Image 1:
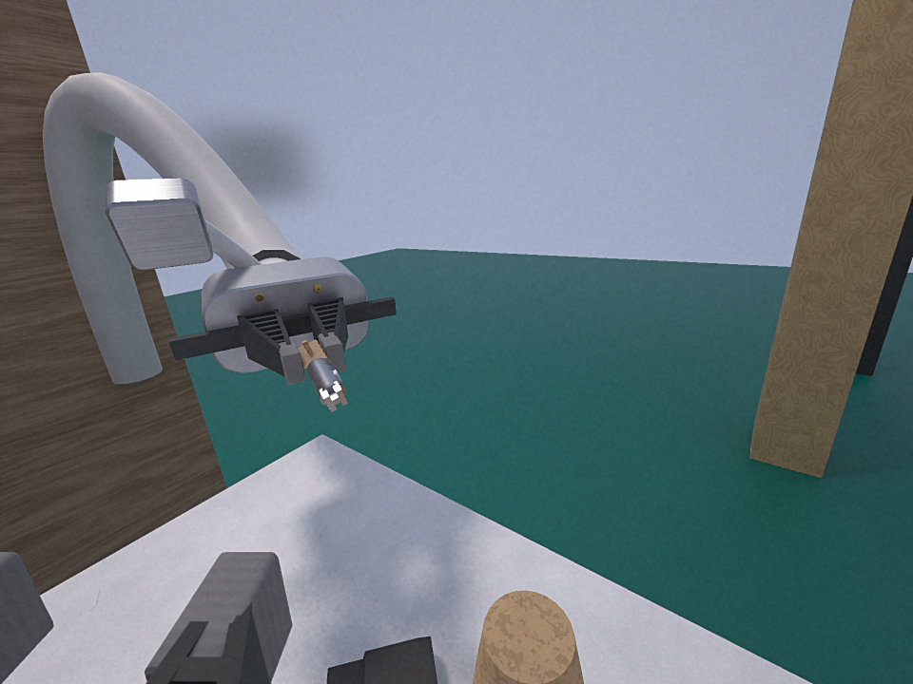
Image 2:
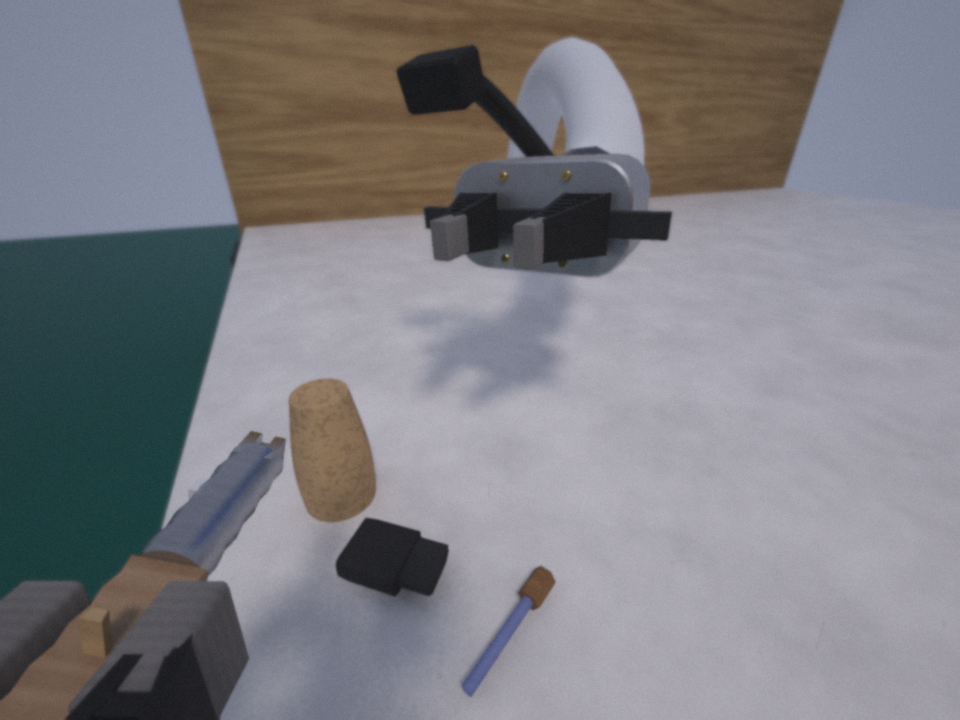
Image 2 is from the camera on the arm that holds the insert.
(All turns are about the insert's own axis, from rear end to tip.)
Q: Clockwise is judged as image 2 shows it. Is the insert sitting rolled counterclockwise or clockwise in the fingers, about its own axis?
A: Clockwise

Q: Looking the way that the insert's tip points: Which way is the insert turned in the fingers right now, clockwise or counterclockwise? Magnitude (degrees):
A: Clockwise, 15 degrees

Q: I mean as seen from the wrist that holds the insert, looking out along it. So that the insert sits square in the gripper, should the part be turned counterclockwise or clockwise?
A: Counterclockwise

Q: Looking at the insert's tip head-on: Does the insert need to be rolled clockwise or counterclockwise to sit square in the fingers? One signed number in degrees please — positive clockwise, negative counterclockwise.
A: 15

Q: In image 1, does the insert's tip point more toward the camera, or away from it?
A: Toward
